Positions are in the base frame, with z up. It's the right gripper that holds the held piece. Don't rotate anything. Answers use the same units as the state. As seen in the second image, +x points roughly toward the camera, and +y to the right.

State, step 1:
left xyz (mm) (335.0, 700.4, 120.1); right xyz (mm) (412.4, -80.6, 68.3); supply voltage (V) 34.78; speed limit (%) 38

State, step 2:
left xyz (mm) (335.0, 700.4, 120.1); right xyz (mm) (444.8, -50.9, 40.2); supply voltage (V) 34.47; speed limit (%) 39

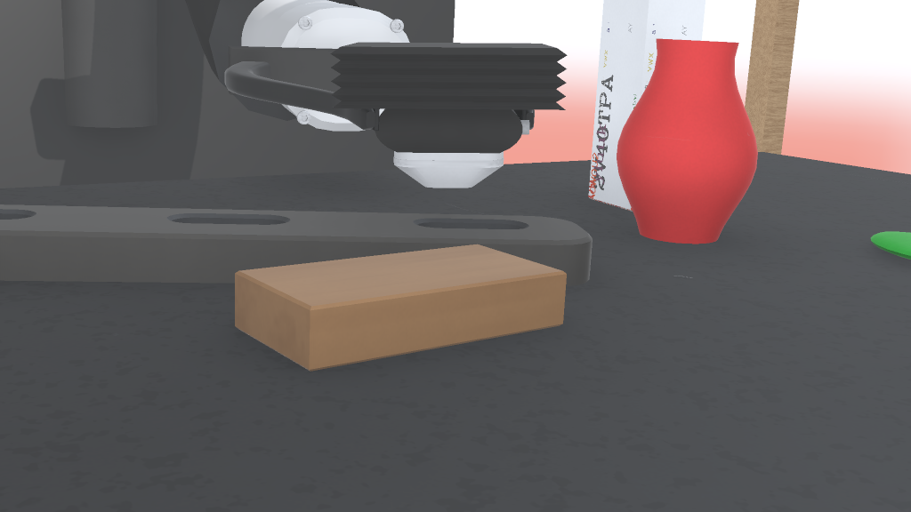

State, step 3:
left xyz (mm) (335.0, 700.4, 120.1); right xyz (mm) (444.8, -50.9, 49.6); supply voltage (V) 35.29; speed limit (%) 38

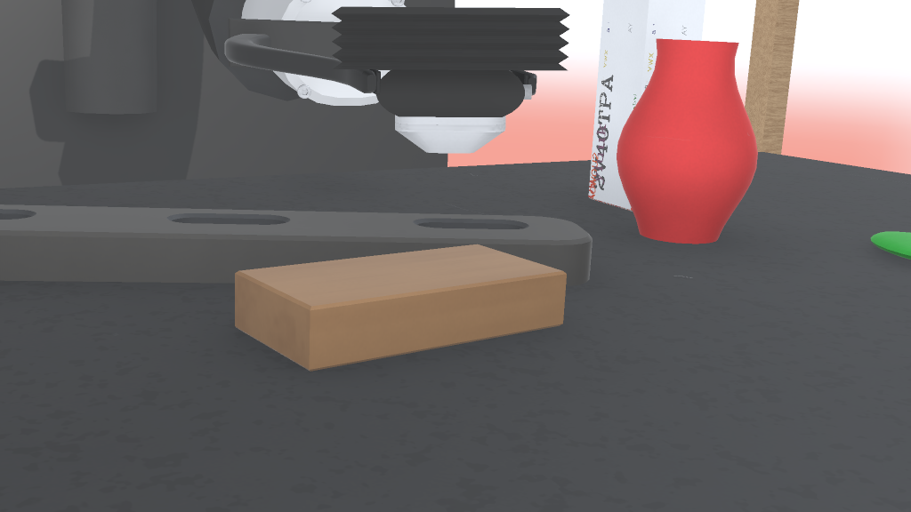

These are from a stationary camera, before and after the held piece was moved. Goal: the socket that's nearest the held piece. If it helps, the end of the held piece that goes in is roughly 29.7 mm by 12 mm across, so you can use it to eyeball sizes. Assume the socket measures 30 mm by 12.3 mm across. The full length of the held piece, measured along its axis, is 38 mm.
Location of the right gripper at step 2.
(444.8, -50.9, 40.2)
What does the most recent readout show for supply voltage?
35.29 V
